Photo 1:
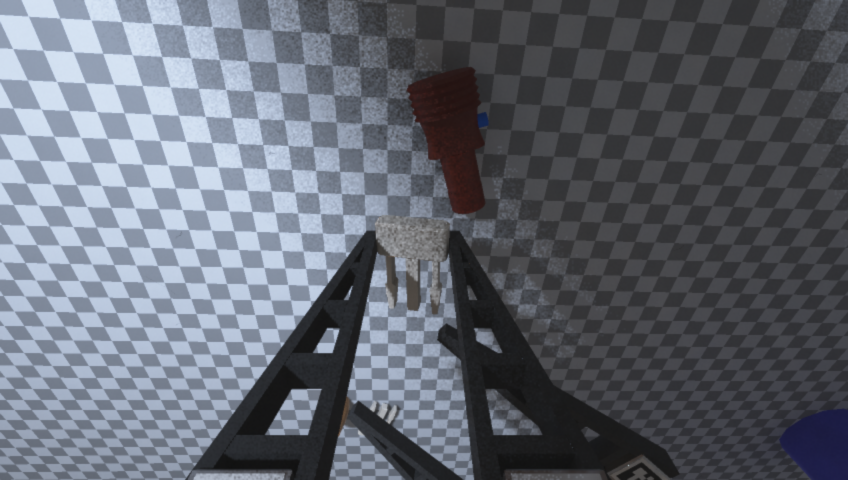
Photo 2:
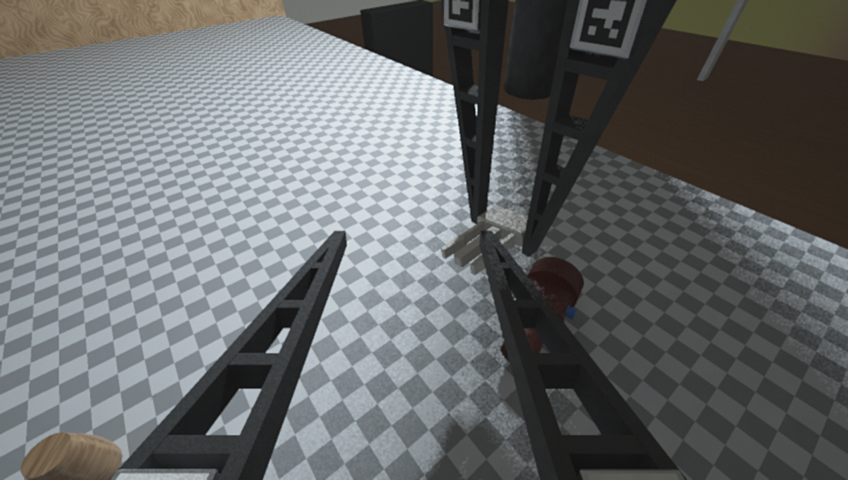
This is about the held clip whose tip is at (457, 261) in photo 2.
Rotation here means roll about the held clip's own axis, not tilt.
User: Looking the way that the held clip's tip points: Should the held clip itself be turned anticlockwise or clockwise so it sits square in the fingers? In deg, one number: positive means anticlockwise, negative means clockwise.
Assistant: 11
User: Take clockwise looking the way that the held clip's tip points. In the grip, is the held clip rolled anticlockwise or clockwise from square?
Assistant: Clockwise
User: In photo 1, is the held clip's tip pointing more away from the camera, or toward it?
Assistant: Away
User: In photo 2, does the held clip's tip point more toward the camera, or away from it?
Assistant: Toward
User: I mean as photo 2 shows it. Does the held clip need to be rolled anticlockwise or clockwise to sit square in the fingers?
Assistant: Clockwise
